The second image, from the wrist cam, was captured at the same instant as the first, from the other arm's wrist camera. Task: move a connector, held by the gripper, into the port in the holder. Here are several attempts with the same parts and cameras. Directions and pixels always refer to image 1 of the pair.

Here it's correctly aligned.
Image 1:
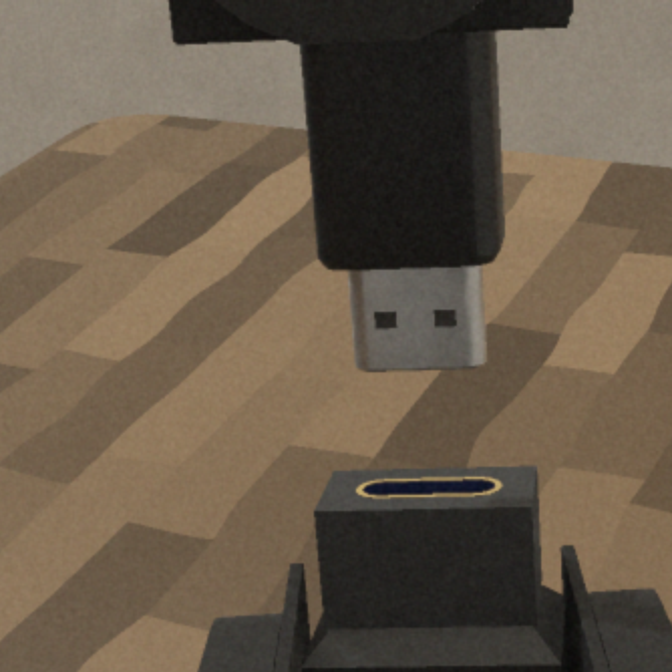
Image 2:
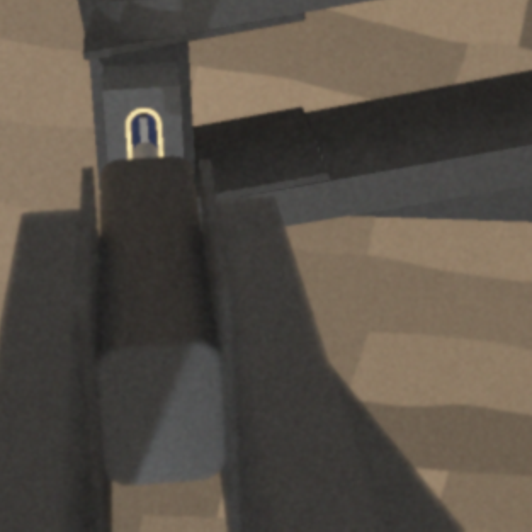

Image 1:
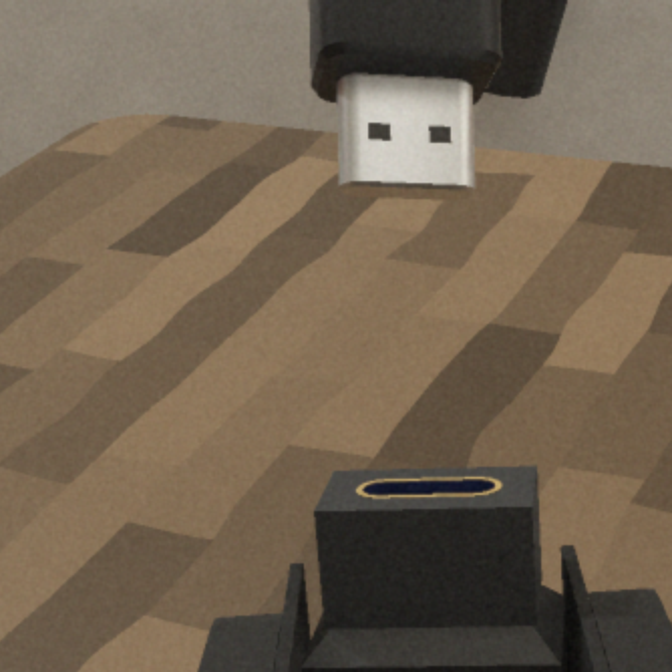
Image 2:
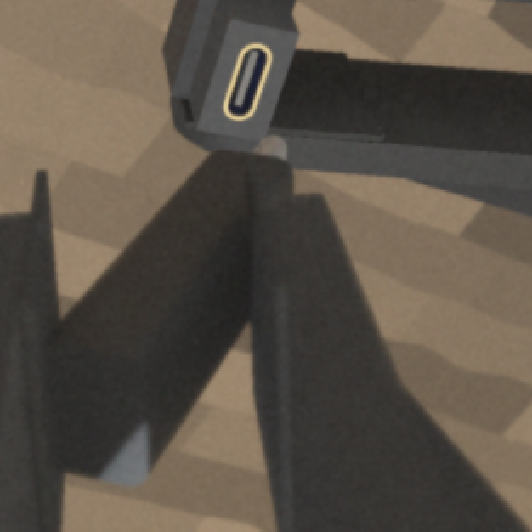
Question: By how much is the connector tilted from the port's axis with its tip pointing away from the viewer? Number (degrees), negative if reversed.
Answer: -28

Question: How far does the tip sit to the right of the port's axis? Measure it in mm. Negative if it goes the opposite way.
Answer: -0.1

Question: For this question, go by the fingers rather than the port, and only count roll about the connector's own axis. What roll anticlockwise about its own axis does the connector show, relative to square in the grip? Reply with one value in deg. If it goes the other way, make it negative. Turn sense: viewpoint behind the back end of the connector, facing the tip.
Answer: -2

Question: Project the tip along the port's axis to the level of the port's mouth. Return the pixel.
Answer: (427, 488)

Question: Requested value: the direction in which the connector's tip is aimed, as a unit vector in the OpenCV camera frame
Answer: [0.03, 0.99, -0.14]

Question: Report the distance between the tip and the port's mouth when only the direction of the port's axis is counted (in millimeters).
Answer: 18.8
